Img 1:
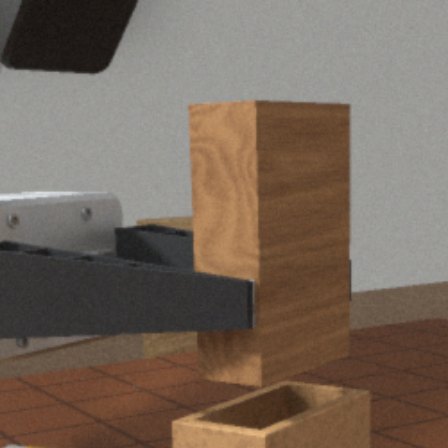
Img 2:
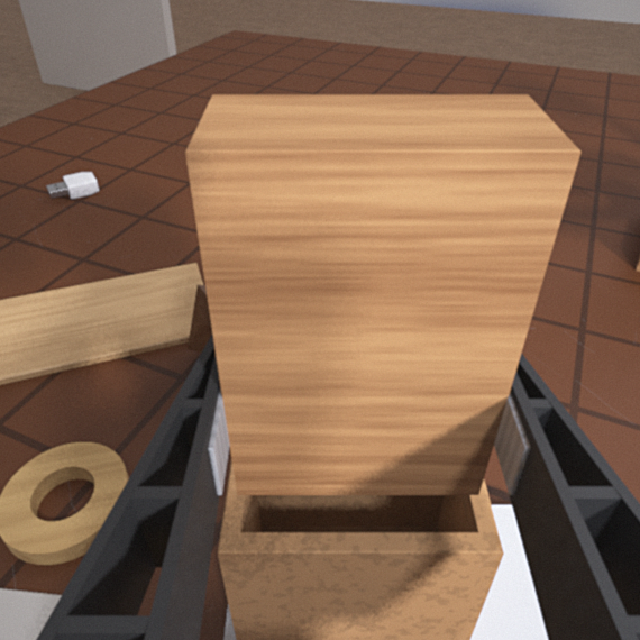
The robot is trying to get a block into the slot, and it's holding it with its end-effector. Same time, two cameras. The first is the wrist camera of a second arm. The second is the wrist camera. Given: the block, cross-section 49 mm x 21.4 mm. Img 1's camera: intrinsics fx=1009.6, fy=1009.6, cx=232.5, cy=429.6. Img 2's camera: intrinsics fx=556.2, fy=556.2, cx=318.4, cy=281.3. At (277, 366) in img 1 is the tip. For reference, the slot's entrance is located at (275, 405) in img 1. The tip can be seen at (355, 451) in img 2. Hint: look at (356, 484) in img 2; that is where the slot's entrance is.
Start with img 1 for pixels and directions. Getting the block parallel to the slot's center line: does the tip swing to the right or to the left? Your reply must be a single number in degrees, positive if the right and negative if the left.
0
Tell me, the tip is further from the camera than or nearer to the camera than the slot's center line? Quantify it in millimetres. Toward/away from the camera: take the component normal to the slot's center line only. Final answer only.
0 mm
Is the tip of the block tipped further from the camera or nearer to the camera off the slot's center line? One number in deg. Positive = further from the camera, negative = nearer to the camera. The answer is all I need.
0
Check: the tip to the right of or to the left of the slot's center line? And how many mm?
right, 1 mm
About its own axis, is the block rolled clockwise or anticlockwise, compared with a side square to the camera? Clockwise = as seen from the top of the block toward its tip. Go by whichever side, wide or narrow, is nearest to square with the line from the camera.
clockwise
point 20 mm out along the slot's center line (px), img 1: (274, 339)
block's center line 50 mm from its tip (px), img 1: (274, 193)
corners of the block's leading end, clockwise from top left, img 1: (198, 378), (290, 349), (349, 355), (261, 387)
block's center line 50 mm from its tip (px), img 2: (367, 262)
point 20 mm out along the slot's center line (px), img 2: (360, 428)
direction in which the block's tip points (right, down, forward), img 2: [0.00, 0.80, 0.59]
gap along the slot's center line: 12 mm
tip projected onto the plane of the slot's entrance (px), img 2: (353, 482)
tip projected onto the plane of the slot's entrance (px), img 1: (278, 404)
